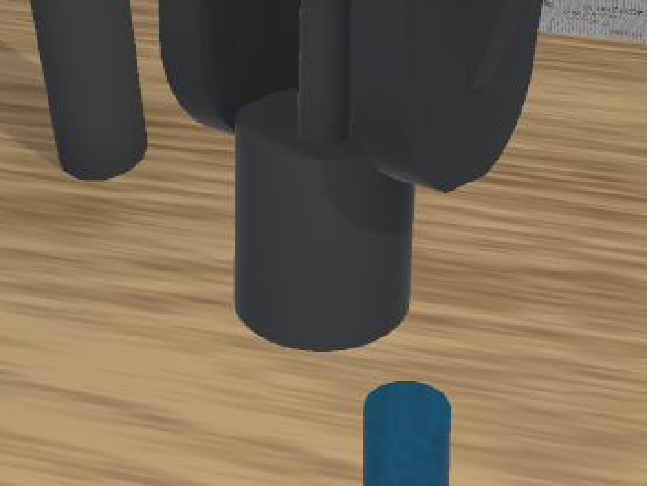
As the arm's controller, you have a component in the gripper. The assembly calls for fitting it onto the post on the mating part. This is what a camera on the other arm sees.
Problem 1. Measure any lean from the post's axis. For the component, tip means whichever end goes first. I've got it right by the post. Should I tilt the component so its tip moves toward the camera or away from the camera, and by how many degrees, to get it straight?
Tip toward the camera, 3°
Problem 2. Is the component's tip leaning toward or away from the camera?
It's leaning away from the camera.
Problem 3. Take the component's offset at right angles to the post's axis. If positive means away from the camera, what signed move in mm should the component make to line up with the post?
-8 mm
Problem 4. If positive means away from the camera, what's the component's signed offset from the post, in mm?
+8 mm
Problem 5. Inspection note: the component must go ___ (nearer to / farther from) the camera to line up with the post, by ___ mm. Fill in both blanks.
Nearer to, 8 mm
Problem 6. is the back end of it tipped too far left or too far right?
right
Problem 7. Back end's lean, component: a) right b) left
a
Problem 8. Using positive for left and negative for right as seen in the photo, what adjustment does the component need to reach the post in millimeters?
-7 mm
